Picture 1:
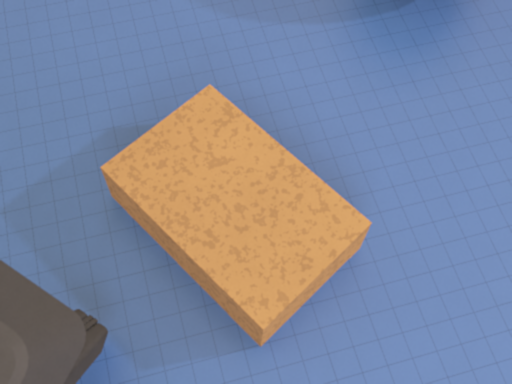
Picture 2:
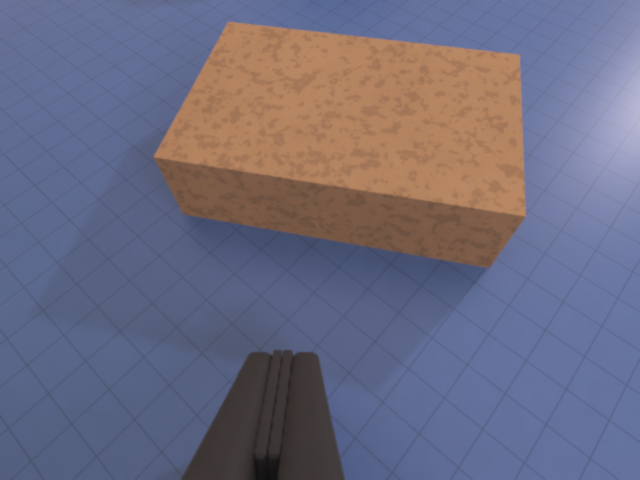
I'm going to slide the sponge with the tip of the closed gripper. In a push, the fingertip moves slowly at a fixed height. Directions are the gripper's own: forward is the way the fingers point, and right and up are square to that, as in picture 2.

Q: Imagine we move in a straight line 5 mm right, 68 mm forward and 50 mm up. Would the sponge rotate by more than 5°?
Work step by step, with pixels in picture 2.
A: The push goes from (284, 374) to (311, 110).
In picture 2, it goes mostly up.
The center of mass is at (349, 135).
The push's line passes left of the center of mass.
Pushing up, left of the center of mass, turns it clockwise.
Answer: Yes.
